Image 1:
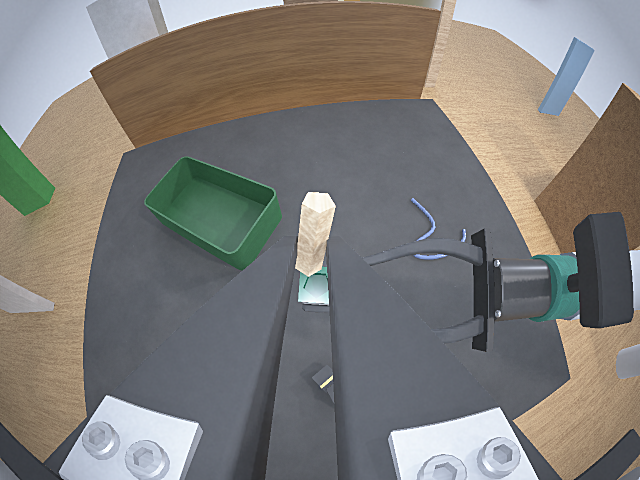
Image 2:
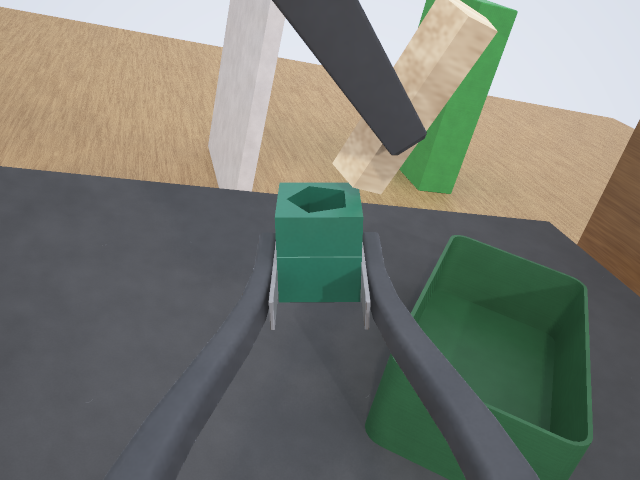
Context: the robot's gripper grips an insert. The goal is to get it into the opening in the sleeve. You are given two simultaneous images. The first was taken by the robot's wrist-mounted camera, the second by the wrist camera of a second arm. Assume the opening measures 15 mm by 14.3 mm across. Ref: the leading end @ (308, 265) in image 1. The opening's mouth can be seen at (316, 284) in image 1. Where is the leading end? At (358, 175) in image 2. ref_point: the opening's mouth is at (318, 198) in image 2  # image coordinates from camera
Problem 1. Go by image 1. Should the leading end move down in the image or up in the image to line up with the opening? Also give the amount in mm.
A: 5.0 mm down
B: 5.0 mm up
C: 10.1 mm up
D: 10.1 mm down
D

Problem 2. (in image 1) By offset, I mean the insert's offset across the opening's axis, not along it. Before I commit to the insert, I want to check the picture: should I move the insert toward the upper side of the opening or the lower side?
Move it toward the lower side in the picture.

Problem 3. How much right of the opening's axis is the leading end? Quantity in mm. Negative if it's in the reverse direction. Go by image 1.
-4.7

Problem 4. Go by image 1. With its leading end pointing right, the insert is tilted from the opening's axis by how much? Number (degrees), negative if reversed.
-8.0

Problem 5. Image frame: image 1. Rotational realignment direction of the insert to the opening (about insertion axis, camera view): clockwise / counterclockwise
clockwise

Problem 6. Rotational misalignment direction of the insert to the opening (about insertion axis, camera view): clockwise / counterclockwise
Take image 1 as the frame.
counterclockwise

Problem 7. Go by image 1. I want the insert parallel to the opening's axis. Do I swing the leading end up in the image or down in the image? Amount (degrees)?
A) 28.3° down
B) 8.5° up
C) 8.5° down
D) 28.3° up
D

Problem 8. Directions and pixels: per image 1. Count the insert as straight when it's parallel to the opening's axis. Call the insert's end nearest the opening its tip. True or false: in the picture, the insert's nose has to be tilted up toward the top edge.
True
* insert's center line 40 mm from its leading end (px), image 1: (317, 209)
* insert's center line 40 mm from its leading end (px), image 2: (455, 31)
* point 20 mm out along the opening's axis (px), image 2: (318, 118)
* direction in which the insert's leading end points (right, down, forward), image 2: [-0.48, 0.70, 0.52]
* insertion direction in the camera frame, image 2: [0.00, 0.87, 0.49]
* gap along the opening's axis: 3.8 mm
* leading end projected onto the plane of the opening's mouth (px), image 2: (357, 189)
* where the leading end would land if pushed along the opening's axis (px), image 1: (308, 266)

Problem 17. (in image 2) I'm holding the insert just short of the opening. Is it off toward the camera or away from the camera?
It's off away from the camera.
